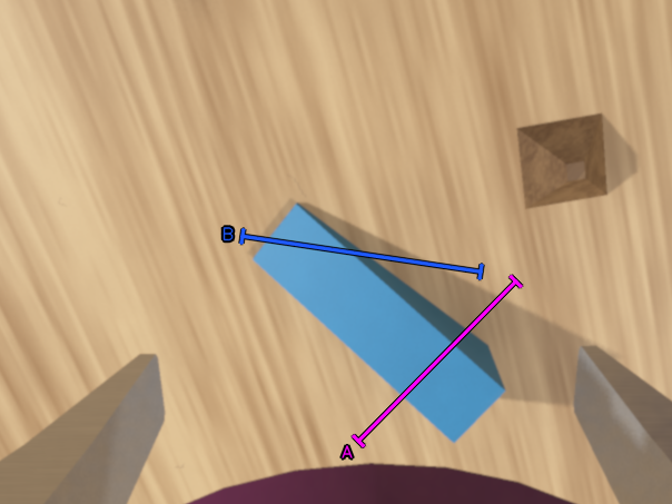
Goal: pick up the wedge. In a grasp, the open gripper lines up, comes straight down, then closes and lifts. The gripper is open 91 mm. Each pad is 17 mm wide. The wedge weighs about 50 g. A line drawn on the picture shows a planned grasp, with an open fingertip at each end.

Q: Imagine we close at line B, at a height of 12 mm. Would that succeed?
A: No
